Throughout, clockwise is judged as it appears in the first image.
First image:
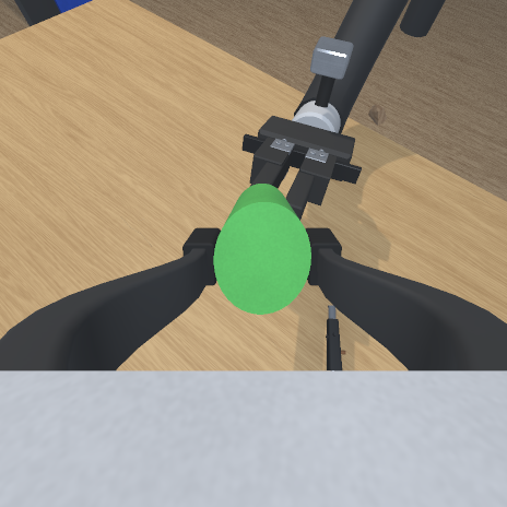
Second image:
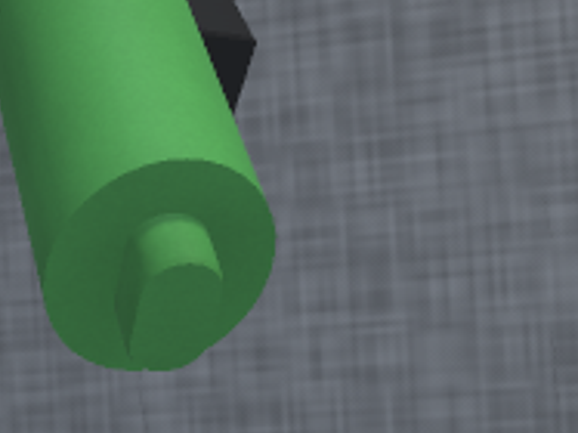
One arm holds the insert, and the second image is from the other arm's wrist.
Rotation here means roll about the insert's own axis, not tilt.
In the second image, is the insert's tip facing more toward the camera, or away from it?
Toward
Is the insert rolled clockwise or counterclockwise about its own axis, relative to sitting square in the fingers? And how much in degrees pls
6° clockwise
